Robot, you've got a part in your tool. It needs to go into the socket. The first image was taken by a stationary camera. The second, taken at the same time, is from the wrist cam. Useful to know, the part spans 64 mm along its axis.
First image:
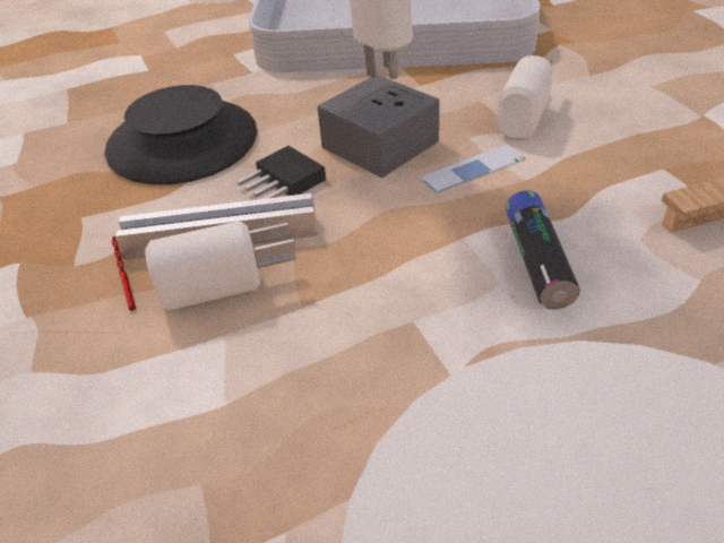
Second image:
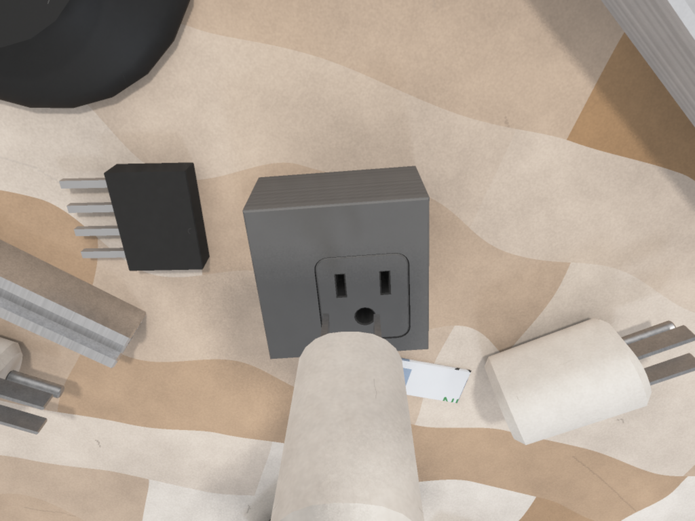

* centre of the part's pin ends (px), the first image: (386, 74)
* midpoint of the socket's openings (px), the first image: (391, 100)
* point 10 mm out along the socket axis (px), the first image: (390, 84)
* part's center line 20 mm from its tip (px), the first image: (383, 39)
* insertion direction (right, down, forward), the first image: [0.06, 0.74, 0.67]
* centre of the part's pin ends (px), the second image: (351, 340)
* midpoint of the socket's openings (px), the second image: (363, 299)
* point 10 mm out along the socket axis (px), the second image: (365, 319)
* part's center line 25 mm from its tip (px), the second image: (350, 407)
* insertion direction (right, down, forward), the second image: [-0.01, -0.47, 0.88]
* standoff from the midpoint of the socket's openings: 17.7 mm
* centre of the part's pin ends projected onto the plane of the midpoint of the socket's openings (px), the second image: (350, 303)
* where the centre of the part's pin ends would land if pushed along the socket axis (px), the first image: (387, 103)
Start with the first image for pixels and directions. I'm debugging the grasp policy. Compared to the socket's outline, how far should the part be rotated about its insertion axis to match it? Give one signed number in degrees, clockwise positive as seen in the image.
-4.2°
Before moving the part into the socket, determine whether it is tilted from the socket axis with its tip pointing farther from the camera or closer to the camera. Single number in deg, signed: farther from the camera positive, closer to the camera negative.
-1.1
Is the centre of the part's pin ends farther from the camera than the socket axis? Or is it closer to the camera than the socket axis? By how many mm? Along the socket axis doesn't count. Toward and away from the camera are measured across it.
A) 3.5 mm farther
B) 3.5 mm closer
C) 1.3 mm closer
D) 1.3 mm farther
B
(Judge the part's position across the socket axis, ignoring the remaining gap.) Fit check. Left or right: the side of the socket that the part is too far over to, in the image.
Left
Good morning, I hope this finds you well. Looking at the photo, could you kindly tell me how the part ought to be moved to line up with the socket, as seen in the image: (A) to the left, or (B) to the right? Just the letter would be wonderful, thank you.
B
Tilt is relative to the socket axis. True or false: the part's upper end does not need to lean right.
false
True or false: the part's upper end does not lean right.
true
